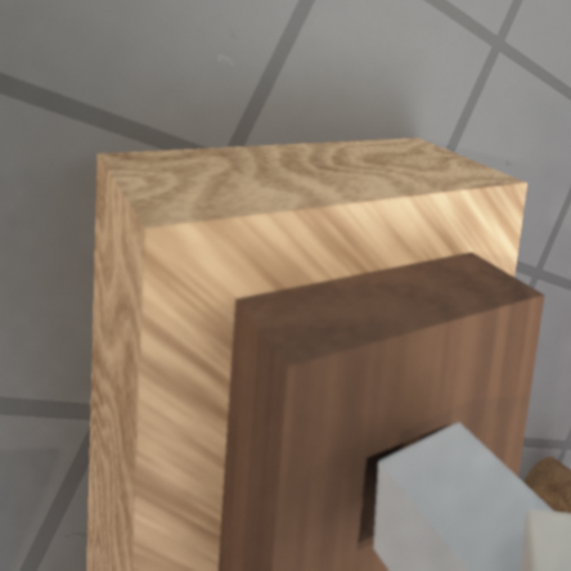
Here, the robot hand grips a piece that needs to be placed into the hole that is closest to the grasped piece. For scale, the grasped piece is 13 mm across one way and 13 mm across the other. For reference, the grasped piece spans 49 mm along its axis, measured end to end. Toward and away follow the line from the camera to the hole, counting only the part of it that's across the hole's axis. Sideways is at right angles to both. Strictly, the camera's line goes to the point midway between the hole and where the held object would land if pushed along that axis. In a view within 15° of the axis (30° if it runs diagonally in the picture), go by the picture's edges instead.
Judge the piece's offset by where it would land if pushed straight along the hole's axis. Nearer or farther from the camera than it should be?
nearer
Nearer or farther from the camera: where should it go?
farther
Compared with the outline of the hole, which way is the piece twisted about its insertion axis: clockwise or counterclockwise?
It's twisted counterclockwise.
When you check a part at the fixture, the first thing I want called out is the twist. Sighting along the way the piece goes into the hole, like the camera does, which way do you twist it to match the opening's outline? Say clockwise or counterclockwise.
clockwise
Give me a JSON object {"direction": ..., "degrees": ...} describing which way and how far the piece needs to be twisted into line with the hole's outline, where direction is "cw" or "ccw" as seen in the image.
{"direction": "cw", "degrees": 3}
